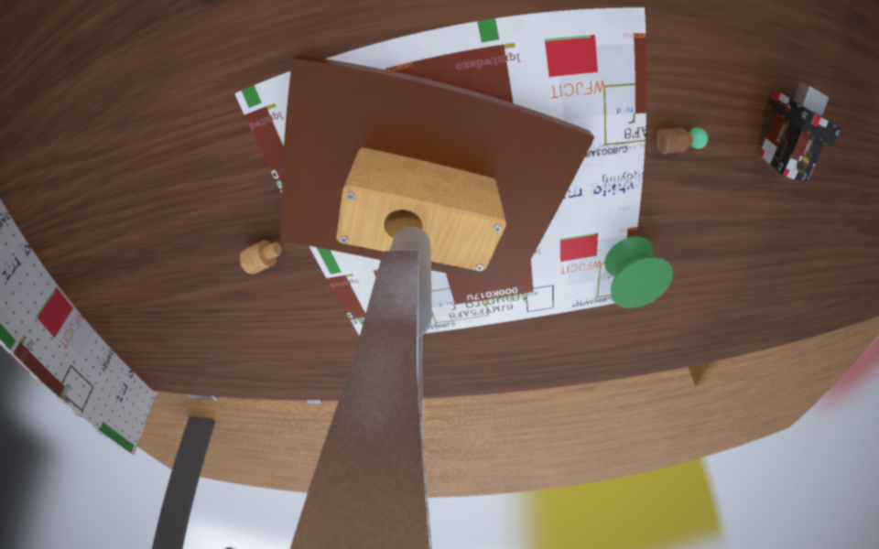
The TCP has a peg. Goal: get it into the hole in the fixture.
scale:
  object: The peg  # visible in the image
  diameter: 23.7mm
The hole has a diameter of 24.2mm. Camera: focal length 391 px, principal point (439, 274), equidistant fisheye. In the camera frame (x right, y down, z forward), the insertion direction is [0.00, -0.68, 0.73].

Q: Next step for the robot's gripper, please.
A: Swing the peg's back end 24 degrees away from the camera, pivoting on its tip. Shift the peg 6.5 mm left and 6.9 mm towards the camera. Then guide it straight in.
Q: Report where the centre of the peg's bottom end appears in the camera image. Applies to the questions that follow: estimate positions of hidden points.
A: (411, 244)
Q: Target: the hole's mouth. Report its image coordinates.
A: (403, 225)
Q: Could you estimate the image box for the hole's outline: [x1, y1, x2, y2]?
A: [383, 209, 422, 240]
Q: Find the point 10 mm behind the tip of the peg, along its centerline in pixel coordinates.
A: (410, 249)
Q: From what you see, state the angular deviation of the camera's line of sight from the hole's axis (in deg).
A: 36 degrees
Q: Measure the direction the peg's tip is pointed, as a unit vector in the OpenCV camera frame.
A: [-0.03, -0.33, 0.94]
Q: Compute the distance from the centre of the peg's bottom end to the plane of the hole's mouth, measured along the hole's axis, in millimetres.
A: 9.2 mm
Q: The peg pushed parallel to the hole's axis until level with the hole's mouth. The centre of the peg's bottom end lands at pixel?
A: (412, 235)
